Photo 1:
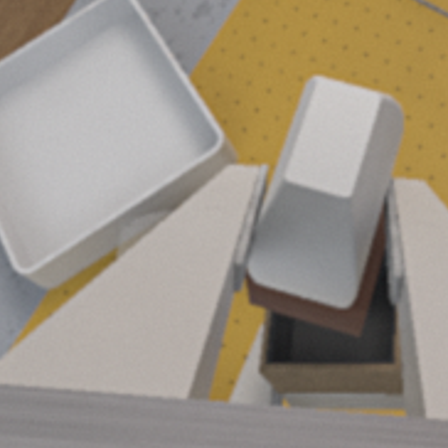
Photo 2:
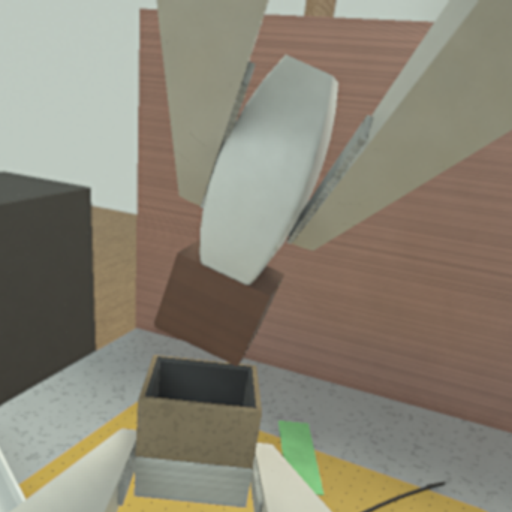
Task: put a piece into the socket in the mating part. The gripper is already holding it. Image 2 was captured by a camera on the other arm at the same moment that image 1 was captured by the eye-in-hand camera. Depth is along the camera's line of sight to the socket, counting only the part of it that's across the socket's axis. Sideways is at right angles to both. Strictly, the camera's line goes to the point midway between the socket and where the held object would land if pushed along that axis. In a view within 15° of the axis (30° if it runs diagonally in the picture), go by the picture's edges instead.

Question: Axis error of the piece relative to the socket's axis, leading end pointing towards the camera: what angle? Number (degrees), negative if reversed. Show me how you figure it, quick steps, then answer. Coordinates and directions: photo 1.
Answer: Leading end at (320, 269)
50 mm back along its center line: (331, 157)
If it were straight, that would be at (244, 131)
The difference has a component of 57.0 px nearer to the camera
At about 5.57 px/mm, that's 57.0 / 5.57 = 10.2 mm
Its tail end leans asin(10.2 / 50) = 12° that way, so its leading end points further from the camera
=> -12
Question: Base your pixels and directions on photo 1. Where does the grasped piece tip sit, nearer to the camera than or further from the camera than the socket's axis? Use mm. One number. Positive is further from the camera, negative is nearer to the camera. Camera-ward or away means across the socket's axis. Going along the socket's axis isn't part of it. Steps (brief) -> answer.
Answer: Photo 1: leading end at (320, 269), socket at (333, 302)
Photo 2: leading end at (207, 332), socket at (202, 380)
Let g be the gap along the axis, d the offset away from photo 1's camera, and s the offset to the right in photo 1
s ≈ 0.9 mm
In photo 1 it looks 6.8 mm out along the axis: 0.43 g + 0.9 d - 0.01 s = 6.8
In photo 2 it looks 11.7 mm out along the axis: 0.92 g + 0.34 d + 0.2 s = 11.7
Solving: g = 11.8 mm, d = 1.9 mm
=> 1.9
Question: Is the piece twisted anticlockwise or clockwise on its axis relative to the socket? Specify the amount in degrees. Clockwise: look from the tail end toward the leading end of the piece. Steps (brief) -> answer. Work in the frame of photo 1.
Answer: Across its leading end, its midline runs from (269, 254) to (371, 284)
Matched to the socket, that would run from (267, 265) to (373, 273)
So it's rolled about 13° clockwise
=> Clockwise, 13 degrees
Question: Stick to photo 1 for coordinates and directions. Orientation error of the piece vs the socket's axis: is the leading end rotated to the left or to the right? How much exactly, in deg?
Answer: Left, 11 degrees
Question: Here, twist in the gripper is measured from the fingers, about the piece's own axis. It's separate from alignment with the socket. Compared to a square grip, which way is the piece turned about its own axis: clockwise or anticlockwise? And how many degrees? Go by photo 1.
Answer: Clockwise, 12 degrees
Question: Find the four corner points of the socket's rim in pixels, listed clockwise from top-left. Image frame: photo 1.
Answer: (281, 250), (394, 246), (389, 359), (270, 359)
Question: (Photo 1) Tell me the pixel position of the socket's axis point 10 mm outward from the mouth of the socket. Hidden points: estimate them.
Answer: (322, 283)
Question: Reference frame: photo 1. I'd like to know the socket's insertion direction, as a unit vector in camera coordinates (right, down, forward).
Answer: [0.21, 0.49, 0.85]
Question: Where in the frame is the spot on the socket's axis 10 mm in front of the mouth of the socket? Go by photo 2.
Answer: (206, 343)
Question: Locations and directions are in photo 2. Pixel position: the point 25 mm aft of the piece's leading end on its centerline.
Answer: (247, 234)
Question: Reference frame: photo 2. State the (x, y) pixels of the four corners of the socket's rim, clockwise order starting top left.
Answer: (160, 357), (248, 367), (252, 406), (148, 395)
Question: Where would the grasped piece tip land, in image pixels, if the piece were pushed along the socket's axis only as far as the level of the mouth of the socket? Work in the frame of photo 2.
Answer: (202, 377)
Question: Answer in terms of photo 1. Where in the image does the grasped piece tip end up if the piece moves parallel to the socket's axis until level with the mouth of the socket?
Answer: (333, 293)
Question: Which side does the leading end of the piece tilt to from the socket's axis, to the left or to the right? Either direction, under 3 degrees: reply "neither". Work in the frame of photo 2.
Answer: Left
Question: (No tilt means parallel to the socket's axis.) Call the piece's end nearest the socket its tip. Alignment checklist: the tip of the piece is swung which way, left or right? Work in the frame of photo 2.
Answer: left
